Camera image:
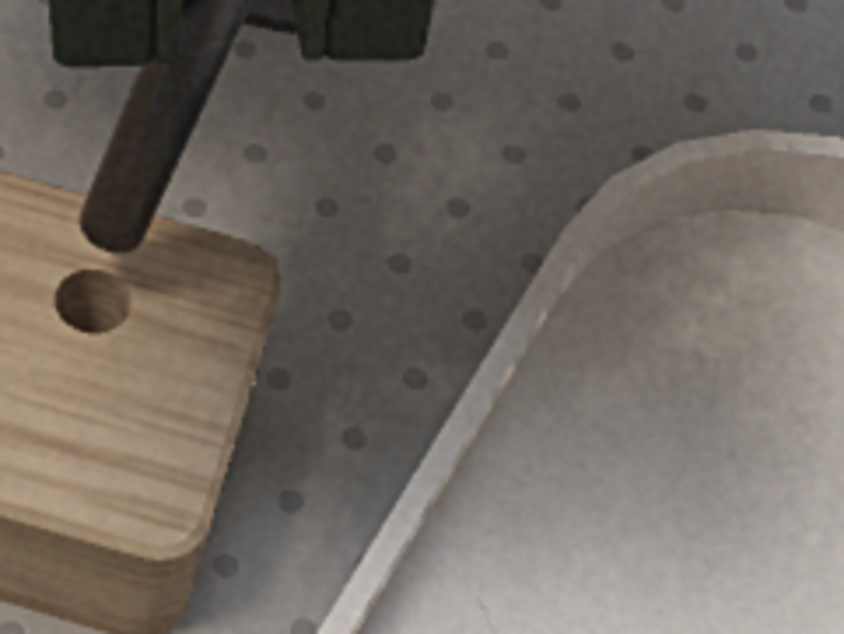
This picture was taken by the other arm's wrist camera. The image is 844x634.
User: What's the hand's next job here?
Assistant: Swing the grasped component's top 9° left, pivoting on its tip. Move the grasped component 1 mm left and 3 mm closer to the camera. Then push it straight in.
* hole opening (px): [92, 301]
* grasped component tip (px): [112, 224]
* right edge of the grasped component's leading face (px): [146, 233]
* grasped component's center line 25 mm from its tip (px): [187, 51]
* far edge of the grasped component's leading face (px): [116, 197]
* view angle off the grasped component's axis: 39°
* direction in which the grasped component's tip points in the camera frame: [-0.21, 0.43, 0.88]
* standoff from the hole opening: 8 mm
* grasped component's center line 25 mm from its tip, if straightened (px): [140, 48]
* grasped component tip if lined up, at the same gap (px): [100, 250]
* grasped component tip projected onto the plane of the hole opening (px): [104, 275]
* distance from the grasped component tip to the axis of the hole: 3 mm
